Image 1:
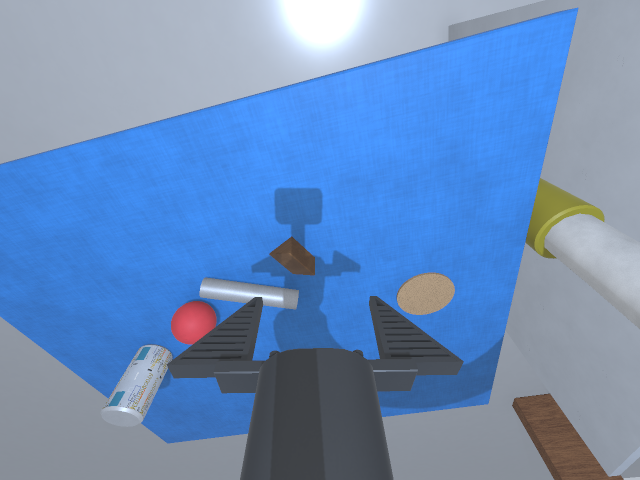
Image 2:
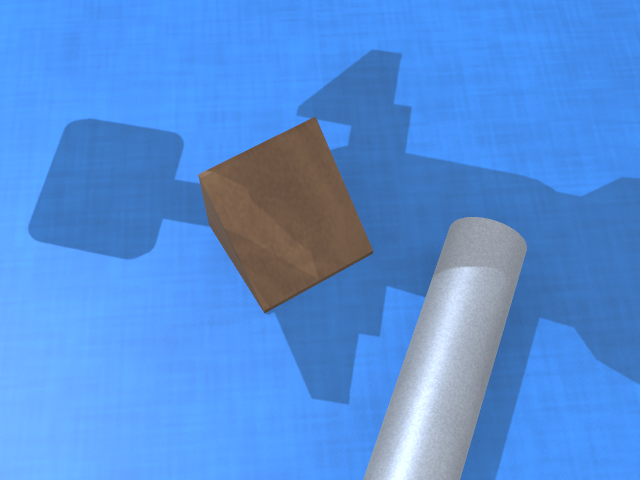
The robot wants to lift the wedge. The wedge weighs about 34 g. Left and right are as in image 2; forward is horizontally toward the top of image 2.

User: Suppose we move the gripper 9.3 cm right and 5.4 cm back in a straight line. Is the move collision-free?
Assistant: Yes
